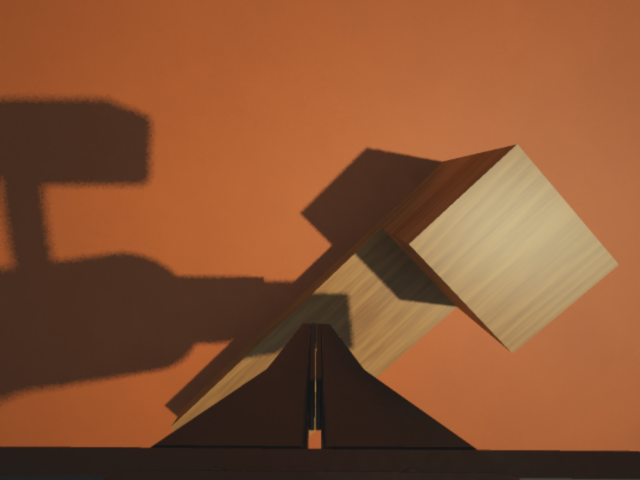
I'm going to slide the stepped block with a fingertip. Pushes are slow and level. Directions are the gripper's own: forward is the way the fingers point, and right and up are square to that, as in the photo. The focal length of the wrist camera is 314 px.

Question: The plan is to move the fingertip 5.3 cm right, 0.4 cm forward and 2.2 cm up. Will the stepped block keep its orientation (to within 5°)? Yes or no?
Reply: Yes

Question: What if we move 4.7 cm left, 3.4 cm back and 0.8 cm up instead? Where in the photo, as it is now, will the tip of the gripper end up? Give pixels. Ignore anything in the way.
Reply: (104, 412)

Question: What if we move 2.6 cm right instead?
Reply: (394, 346)

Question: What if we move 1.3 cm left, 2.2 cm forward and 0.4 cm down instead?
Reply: (284, 319)

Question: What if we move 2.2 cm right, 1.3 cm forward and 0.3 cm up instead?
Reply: (376, 317)
